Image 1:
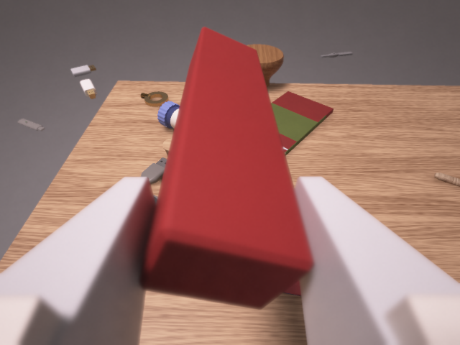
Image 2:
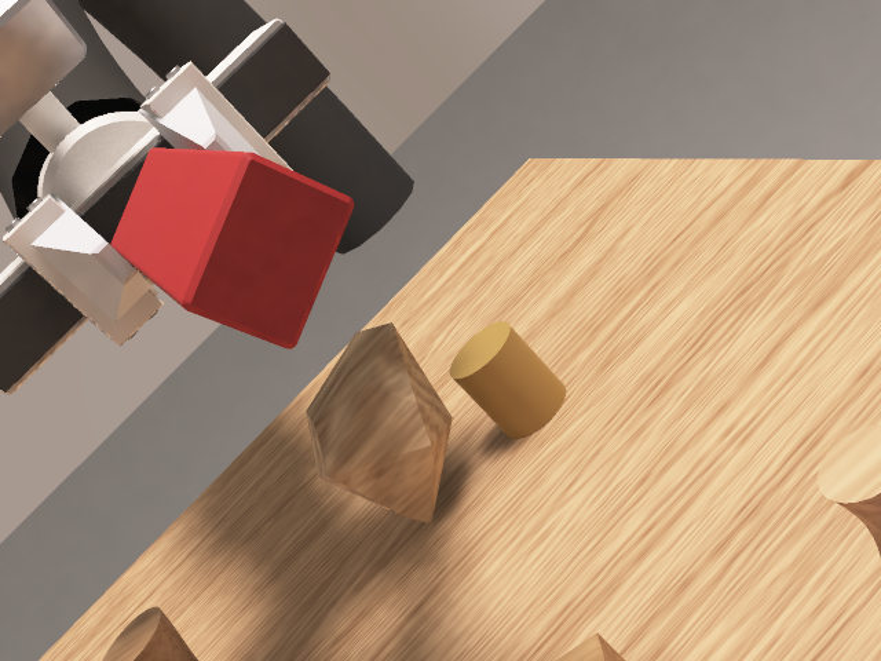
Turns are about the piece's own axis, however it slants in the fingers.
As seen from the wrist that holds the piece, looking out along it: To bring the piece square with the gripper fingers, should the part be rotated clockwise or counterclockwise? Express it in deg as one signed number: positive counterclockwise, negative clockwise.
23
